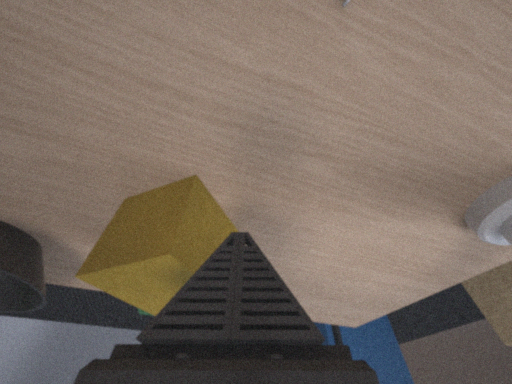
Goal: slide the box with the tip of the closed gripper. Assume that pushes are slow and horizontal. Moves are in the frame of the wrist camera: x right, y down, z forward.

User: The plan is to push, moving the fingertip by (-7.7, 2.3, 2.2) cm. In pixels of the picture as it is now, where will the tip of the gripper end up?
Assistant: (133, 262)

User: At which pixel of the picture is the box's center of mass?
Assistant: (176, 249)

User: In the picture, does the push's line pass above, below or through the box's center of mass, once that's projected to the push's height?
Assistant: Above it

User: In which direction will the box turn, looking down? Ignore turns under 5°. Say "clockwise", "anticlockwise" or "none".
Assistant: anticlockwise

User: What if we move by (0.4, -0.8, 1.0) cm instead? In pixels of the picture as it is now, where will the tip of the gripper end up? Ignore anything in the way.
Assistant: (247, 221)

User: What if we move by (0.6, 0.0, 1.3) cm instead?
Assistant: (250, 231)

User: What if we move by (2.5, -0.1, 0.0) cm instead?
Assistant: (280, 234)

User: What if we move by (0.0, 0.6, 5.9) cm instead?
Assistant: (245, 229)

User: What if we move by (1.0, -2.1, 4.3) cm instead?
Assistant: (256, 198)

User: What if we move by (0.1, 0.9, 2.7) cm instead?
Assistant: (243, 240)

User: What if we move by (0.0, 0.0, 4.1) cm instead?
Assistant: (244, 225)
